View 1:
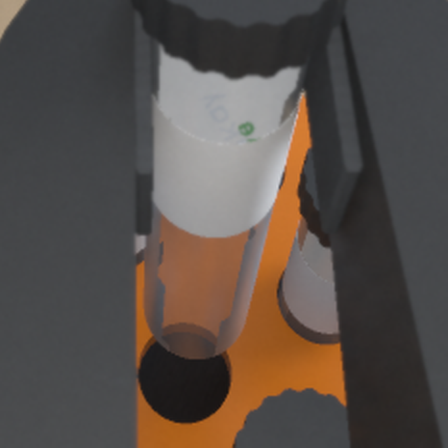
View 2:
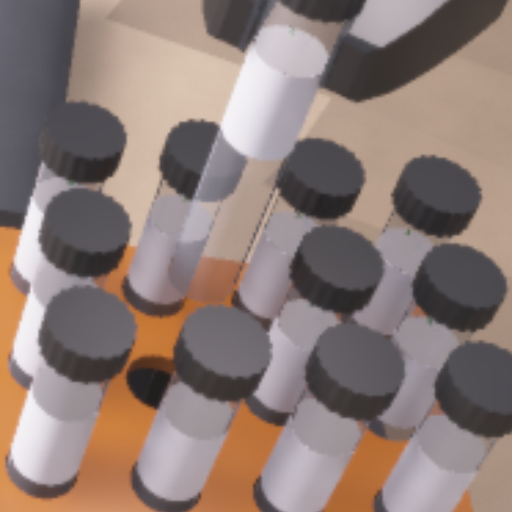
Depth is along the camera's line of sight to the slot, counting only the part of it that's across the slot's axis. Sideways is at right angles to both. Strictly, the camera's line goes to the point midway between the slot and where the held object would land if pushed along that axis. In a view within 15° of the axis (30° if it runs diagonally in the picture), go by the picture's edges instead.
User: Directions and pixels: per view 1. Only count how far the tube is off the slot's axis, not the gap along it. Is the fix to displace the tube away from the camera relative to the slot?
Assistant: Yes

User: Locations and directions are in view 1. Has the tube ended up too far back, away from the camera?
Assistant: No
